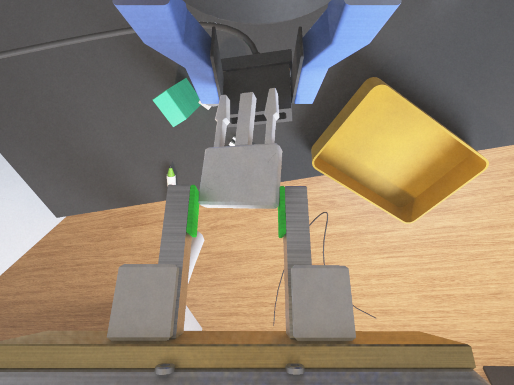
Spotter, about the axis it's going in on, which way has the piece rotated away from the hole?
Counterclockwise

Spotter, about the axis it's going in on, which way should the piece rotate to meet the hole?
Clockwise

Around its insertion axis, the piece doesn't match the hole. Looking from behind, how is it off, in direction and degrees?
Counter-clockwise by 8.4°

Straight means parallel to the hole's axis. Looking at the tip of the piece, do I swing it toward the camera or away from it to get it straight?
Away

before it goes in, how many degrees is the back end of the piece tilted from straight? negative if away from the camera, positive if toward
-2.3°

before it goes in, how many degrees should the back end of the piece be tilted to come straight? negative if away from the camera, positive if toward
+2.3°

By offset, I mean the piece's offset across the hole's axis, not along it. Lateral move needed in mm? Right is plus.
4.0 mm

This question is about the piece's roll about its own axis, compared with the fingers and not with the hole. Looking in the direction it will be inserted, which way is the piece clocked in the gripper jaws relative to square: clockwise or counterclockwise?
Counterclockwise

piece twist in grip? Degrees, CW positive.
-19.6°

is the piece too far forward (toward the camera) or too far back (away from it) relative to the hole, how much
too far forward, 19.6 mm

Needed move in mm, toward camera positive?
-19.6 mm

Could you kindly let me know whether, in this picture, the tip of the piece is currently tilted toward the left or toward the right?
The tip is tilted toward the right.

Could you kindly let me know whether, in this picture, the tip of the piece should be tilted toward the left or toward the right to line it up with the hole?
The tip should be tilted toward the left.
